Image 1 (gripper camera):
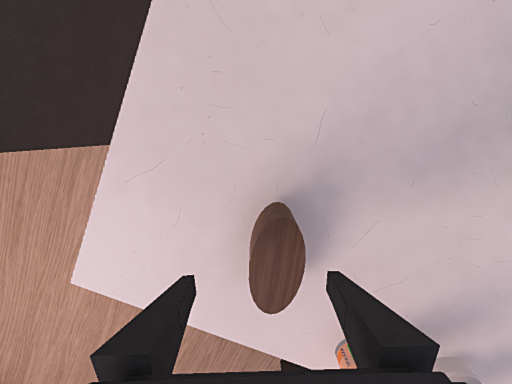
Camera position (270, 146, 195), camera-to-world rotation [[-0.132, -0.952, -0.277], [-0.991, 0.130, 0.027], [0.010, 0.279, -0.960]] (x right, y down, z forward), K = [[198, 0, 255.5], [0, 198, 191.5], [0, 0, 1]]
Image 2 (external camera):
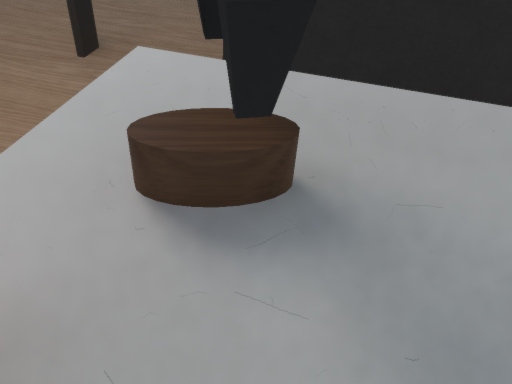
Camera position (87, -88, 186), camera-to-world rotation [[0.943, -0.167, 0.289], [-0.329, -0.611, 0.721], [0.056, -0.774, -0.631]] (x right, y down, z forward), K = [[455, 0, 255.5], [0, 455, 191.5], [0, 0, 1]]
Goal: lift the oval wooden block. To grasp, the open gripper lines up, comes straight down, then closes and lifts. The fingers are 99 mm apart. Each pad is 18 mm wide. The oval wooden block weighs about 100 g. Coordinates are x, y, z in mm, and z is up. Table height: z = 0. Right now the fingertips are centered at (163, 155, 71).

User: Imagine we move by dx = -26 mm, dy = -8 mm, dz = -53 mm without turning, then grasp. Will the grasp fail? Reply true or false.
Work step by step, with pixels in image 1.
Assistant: Open fingertips: (222, 267) and (316, 264)
Their height above the table: 18 mm
Way in: clear.
The fingers overlap it by 23 mm from their tips.
Width at the pads: 51 mm
Once gripped, the pads press on it about 5° from head-on.
Weight: about 100 g
Center of mass: (274, 256), 13 mm horizontally from the middle of where it's gripped
The pads can hold that.
Answer: false

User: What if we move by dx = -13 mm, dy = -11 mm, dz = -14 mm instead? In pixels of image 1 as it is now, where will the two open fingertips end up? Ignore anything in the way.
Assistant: (216, 283) and (334, 280)

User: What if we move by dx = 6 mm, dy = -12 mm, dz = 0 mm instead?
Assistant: (210, 275) and (342, 271)

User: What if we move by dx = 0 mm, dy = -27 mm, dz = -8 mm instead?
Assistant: (231, 272) and (356, 269)

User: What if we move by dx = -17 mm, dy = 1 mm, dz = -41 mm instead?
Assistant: (209, 268) and (311, 265)
